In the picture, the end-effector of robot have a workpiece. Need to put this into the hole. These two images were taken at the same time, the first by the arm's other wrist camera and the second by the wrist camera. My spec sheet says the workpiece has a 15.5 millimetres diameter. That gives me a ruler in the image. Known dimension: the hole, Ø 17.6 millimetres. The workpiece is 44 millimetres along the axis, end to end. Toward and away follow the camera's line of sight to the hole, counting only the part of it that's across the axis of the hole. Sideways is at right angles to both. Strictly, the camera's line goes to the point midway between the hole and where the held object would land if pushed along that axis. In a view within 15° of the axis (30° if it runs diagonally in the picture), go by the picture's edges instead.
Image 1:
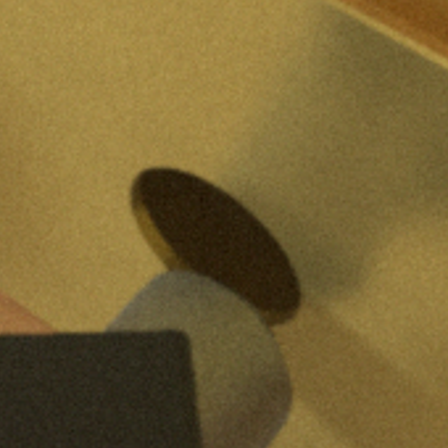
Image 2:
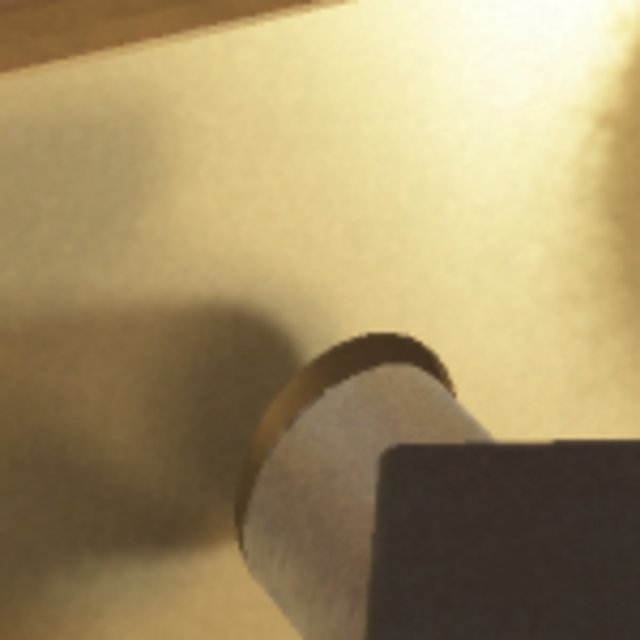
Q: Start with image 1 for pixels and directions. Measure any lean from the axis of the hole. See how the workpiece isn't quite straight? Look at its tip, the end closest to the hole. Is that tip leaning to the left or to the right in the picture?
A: Right
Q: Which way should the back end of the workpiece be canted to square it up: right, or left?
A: It should be canted right.
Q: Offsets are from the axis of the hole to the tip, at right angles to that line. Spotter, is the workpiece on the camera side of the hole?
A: No
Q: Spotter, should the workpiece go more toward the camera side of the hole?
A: Yes
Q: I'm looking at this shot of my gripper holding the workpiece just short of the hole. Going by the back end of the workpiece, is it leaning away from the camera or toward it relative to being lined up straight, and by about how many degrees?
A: Toward the camera, 10.6°
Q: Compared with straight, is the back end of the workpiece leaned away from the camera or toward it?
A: Toward the camera
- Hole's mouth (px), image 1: (212, 247)
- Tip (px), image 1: (224, 340)
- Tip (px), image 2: (332, 461)
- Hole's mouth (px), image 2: (351, 467)
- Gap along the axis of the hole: 4.5 mm
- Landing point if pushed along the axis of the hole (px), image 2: (296, 430)
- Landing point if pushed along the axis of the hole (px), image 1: (250, 299)
